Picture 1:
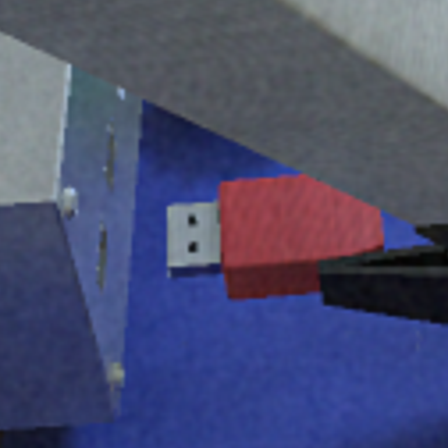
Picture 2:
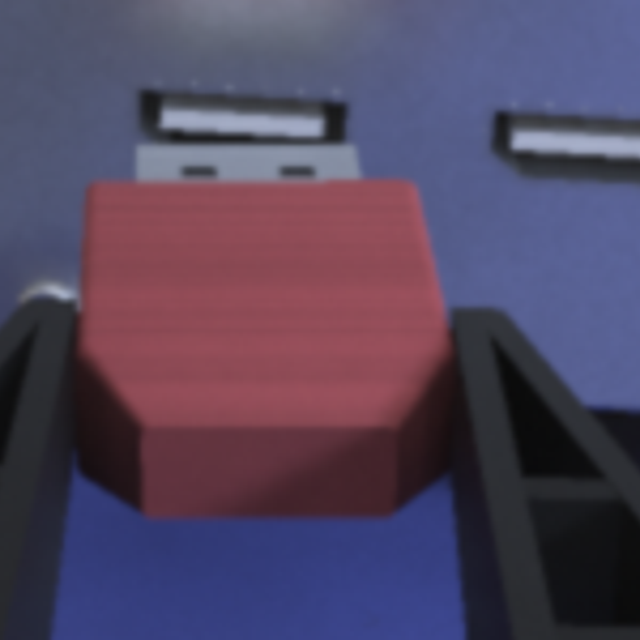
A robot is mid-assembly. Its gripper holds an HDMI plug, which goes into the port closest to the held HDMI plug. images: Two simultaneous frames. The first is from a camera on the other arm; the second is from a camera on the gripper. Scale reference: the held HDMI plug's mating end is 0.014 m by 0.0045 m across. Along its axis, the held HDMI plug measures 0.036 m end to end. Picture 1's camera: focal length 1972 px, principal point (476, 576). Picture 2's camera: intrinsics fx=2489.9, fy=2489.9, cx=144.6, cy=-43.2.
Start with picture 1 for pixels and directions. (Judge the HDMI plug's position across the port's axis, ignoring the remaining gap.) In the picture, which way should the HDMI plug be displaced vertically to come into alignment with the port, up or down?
Down
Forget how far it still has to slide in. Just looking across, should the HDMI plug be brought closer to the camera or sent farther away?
farther away
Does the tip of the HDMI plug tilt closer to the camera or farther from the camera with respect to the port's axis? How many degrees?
3° closer
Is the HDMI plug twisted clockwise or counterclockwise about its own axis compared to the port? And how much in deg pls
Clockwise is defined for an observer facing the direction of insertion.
3° counterclockwise
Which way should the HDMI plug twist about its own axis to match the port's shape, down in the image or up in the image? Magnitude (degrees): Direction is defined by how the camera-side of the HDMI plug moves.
3° up
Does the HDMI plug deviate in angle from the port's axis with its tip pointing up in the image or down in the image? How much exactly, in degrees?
1° down
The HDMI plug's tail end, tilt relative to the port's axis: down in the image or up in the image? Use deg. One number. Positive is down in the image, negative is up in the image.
-1
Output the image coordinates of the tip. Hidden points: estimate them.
(168, 245)
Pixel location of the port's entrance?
(102, 258)
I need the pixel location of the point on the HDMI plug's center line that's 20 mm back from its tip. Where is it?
(289, 235)
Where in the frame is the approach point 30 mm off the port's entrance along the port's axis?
(282, 246)
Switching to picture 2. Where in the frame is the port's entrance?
(241, 128)
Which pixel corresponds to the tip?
(245, 175)
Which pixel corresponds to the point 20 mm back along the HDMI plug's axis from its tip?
(257, 325)
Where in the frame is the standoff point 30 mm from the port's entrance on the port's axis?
(233, 330)
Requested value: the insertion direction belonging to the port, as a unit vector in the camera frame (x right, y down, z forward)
[0.05, -0.32, 0.94]
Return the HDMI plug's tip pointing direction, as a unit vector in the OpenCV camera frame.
[0.00, -0.35, 0.94]
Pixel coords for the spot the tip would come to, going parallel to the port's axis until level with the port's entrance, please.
(247, 108)
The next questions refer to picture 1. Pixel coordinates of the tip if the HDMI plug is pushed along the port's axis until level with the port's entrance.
(100, 250)
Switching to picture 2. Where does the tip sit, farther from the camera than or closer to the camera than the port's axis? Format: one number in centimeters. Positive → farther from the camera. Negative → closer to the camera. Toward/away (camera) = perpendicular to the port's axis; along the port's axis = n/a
-0.1
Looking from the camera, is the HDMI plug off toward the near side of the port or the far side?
Near side
